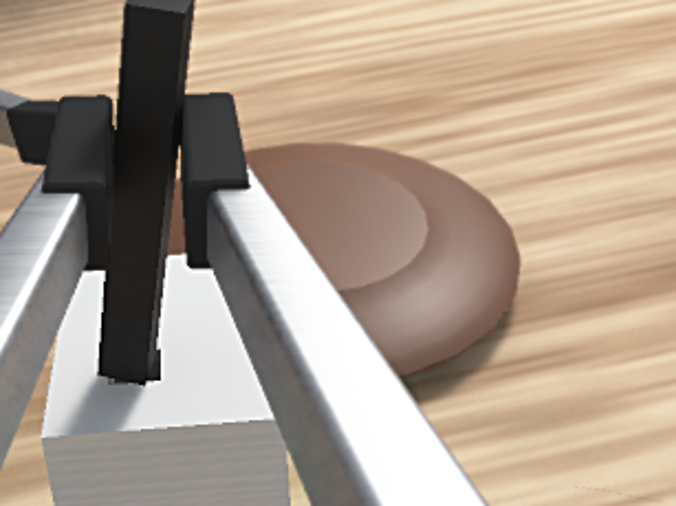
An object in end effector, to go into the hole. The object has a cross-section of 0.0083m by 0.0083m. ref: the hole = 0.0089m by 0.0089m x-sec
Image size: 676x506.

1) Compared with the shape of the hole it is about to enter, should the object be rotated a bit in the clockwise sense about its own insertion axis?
No

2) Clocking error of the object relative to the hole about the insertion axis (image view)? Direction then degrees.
CW 12.6 deg

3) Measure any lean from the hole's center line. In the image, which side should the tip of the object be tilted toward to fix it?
Right

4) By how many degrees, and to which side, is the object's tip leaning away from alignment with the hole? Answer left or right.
10.2 degrees, left

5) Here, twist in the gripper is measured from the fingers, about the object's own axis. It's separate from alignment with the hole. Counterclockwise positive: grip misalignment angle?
-12.9°

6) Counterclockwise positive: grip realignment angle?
+12.9°

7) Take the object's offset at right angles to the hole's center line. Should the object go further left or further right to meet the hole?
right

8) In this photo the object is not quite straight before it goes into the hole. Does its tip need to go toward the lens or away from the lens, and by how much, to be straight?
Toward the lens, 7.0°

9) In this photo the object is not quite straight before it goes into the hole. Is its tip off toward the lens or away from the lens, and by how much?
Away from the lens, 7.0°

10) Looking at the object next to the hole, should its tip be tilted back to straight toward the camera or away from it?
Its tip should be tilted back toward the camera.
